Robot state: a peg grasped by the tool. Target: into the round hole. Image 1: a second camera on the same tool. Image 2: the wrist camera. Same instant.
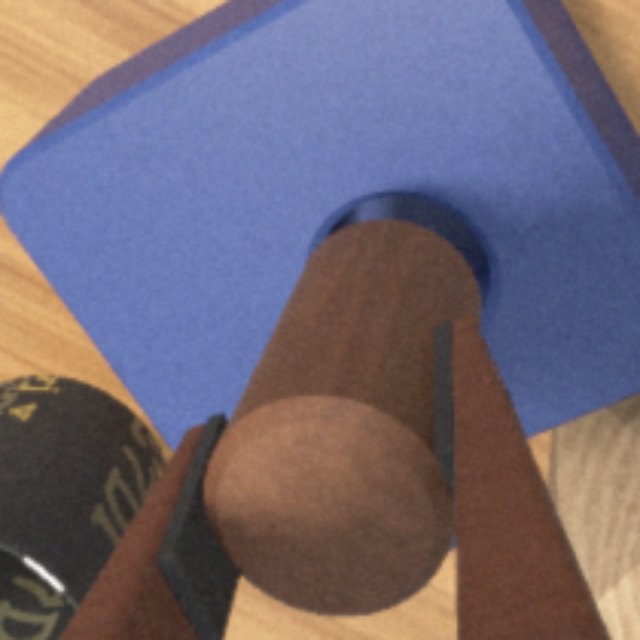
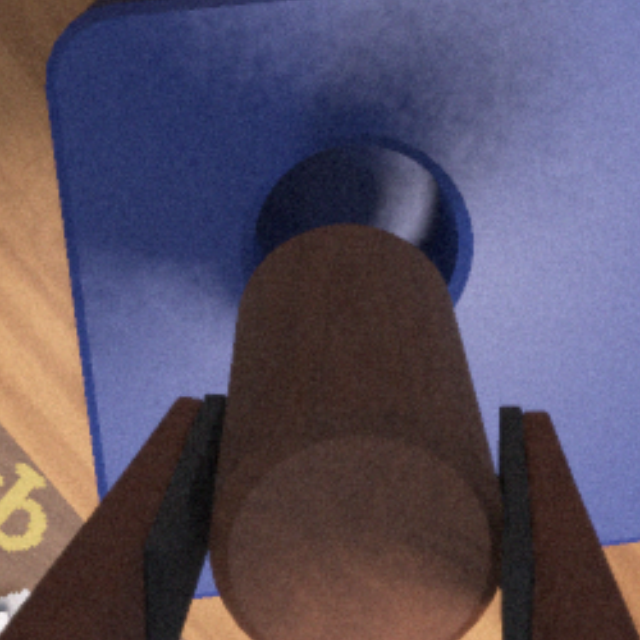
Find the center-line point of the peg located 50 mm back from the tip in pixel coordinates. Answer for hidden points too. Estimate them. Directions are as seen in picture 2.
(357, 516)
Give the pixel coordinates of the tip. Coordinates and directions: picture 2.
(345, 321)
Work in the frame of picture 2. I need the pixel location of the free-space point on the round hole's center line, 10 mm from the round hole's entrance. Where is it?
(362, 267)
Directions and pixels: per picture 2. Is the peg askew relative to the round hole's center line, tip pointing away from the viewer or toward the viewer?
Toward
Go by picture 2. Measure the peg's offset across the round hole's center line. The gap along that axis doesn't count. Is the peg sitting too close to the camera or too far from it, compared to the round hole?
Too far
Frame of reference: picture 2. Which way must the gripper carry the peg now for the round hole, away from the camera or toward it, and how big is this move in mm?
Toward the camera, 5 mm.
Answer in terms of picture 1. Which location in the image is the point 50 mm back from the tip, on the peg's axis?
(335, 482)
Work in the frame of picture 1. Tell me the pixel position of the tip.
(390, 300)
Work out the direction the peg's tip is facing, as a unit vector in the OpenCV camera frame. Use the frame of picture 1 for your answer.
[0.15, -0.27, 0.95]
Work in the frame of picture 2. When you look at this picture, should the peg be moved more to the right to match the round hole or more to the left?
right
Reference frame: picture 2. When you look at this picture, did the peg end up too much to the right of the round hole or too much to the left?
left
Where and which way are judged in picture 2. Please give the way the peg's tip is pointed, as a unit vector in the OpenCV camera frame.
[-0.05, -0.23, 0.97]
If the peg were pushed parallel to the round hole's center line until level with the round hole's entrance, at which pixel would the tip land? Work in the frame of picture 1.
(403, 249)
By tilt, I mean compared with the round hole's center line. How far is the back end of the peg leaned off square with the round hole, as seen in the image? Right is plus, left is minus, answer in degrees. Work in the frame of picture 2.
-3°
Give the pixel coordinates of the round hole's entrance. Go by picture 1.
(402, 280)
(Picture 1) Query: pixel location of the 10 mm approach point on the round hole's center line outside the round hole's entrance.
(394, 310)
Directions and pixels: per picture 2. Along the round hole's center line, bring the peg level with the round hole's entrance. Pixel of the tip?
(338, 284)
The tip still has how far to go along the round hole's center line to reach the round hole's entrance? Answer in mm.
17 mm
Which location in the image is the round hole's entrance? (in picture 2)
(357, 248)
